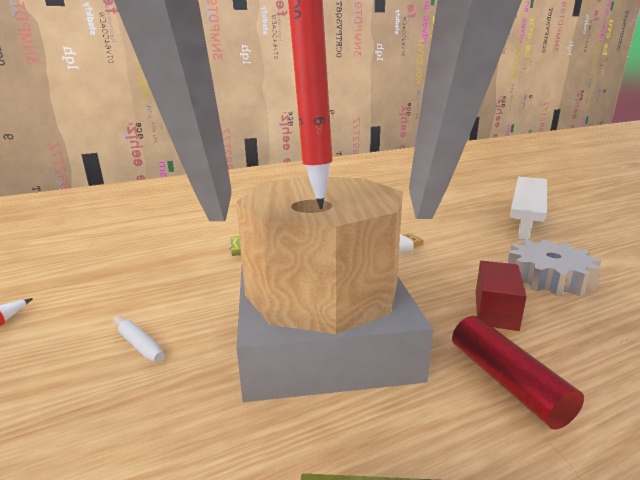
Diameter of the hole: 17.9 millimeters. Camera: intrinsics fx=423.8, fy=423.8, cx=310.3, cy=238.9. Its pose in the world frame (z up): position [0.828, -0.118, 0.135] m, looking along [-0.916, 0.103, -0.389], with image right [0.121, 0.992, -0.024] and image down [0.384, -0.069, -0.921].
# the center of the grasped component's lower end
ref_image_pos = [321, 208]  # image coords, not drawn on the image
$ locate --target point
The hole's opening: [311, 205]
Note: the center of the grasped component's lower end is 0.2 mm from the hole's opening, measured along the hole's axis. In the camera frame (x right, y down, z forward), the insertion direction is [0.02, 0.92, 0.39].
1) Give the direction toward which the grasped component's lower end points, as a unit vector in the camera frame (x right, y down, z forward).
[0.08, 0.93, 0.36]

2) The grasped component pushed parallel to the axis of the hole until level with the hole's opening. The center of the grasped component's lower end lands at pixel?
[321, 209]

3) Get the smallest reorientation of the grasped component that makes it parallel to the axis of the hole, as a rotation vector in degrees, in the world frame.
[-3, 2, 0]

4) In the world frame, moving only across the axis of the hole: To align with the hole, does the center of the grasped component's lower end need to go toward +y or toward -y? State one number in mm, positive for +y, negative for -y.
-3.4

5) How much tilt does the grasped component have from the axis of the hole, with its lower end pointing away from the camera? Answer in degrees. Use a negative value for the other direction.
-1

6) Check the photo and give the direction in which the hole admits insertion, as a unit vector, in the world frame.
[0.00, 0.00, -1.00]

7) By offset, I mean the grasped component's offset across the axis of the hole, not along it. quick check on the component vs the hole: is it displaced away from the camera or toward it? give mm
toward the camera, 4.5 mm

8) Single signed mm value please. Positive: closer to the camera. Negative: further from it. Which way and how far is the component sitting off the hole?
4.5

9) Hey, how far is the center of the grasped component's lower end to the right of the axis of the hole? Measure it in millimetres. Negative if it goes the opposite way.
+4.0
